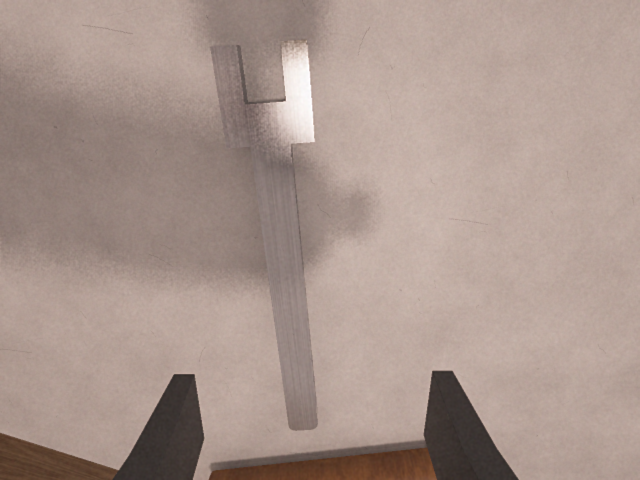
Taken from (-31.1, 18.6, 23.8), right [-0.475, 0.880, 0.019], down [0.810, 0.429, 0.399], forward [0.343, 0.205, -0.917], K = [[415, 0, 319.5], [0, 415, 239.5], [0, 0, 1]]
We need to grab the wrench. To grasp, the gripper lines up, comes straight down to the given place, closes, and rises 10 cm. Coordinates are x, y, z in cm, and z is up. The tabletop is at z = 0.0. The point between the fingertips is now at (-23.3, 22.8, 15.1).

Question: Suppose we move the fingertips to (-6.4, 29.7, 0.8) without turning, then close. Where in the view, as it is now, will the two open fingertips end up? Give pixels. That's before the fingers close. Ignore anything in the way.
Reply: (248, 444) and (330, 442)

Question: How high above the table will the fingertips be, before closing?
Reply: 0.8 cm

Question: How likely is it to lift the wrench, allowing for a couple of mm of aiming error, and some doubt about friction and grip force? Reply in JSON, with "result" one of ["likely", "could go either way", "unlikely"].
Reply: {"result": "unlikely"}
